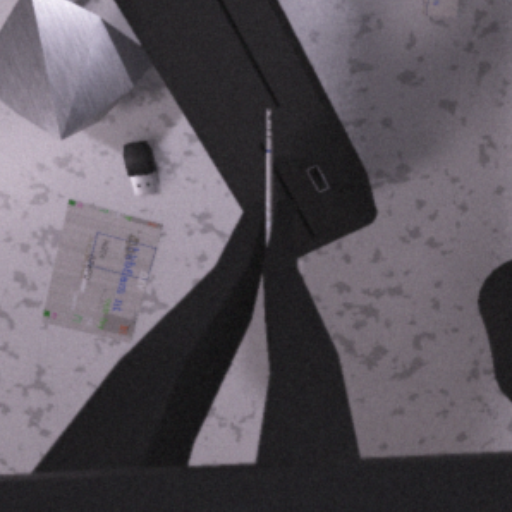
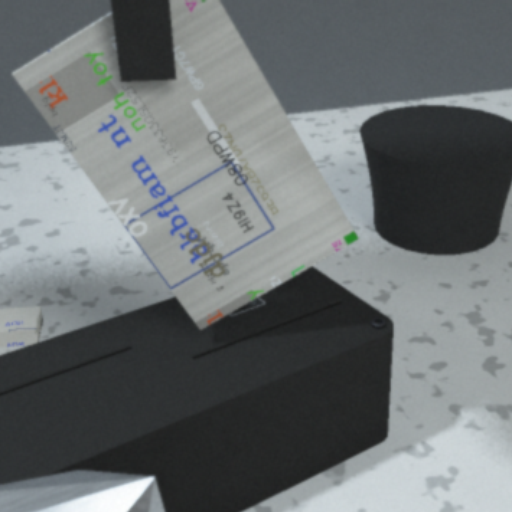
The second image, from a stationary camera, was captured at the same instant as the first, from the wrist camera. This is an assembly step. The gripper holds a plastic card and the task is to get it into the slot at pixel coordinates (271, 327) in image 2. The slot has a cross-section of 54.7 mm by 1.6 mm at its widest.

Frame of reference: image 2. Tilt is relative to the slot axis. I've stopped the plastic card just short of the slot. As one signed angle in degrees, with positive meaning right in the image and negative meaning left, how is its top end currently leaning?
-28.9°
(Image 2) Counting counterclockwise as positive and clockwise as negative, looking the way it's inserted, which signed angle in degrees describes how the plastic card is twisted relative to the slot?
-26.4°
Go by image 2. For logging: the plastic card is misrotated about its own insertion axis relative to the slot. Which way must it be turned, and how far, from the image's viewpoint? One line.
counterclockwise 26.4 degrees
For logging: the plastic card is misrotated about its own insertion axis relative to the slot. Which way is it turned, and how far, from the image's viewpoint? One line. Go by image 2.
clockwise 26.4 degrees
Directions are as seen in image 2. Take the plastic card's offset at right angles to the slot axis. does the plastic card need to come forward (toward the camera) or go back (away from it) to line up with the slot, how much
back, 5.3 mm
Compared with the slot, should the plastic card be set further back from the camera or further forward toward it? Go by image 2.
Further back
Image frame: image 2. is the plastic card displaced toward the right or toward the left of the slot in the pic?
toward the right
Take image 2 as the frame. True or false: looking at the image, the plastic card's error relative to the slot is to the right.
True
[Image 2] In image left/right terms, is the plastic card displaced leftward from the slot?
No
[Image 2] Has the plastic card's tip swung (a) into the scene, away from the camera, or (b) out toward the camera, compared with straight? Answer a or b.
b
